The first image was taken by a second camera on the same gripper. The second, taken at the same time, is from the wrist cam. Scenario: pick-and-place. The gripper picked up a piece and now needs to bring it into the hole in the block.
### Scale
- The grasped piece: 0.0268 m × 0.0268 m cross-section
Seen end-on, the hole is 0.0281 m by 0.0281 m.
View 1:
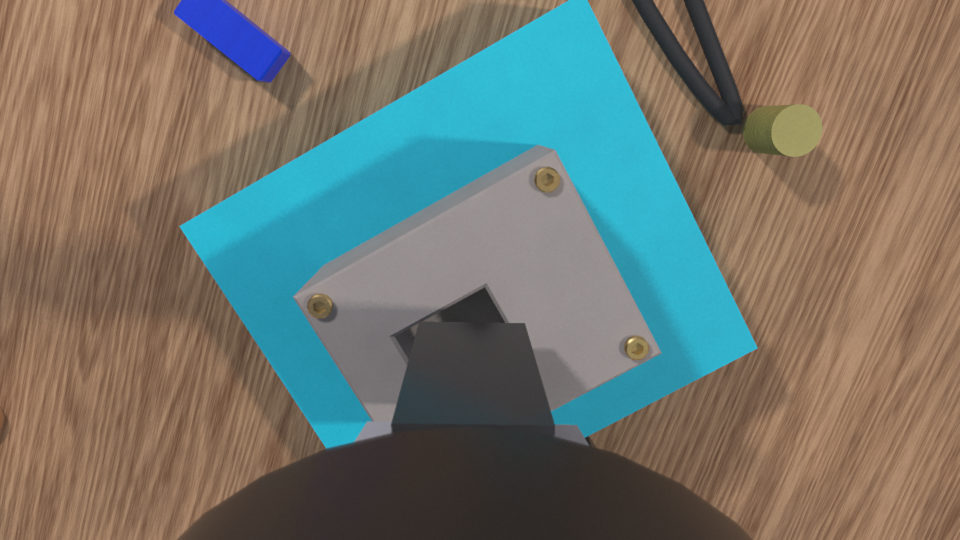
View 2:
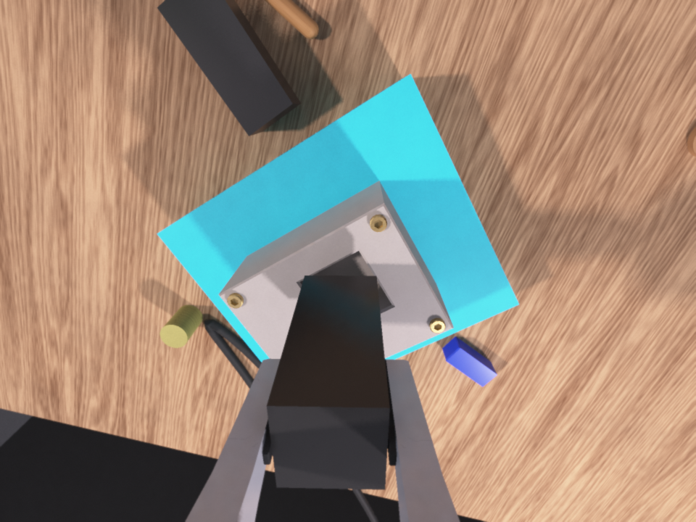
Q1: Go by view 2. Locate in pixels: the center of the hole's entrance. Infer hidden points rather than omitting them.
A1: (346,294)

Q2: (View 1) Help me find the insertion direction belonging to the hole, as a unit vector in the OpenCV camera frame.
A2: [-0.02, -0.22, 0.98]

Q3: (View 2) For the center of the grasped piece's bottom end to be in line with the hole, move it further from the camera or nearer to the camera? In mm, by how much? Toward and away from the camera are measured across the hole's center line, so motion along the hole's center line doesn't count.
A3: 0.5 mm further

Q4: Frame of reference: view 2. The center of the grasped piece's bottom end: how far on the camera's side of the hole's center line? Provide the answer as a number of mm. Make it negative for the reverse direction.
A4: 0.5

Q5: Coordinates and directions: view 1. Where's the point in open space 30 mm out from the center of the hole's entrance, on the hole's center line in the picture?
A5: (465,399)

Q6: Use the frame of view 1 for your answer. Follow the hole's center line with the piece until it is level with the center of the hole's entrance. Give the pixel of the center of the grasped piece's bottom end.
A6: (470,358)

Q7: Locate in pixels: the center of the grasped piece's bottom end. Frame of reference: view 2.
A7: (341,306)

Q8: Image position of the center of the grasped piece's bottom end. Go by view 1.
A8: (471,372)

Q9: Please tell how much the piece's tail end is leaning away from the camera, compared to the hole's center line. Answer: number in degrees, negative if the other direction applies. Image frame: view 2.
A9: 1.0

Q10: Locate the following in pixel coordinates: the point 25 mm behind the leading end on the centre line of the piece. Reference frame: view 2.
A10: (337,346)

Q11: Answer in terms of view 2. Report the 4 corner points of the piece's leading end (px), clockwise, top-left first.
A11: (304,275), (376,275), (374,335), (308,335)

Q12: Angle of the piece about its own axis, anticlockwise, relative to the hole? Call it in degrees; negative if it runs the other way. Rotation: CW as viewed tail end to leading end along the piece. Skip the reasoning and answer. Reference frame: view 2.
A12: -30.2

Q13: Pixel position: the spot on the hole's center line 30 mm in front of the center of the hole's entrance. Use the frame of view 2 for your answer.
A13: (342,336)

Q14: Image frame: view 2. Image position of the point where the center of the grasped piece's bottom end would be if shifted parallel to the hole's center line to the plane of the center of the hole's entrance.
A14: (342,293)

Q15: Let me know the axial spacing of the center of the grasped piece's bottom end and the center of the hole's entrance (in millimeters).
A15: 11.1

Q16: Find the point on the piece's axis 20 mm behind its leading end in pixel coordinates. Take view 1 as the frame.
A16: (471,401)

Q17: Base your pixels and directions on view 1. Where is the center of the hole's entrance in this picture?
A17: (464,356)

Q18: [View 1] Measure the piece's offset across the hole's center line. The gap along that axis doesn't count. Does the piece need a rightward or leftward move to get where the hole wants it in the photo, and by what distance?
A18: Leftward, 1.5 mm

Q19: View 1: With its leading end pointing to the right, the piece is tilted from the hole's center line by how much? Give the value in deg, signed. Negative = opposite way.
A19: 0.5
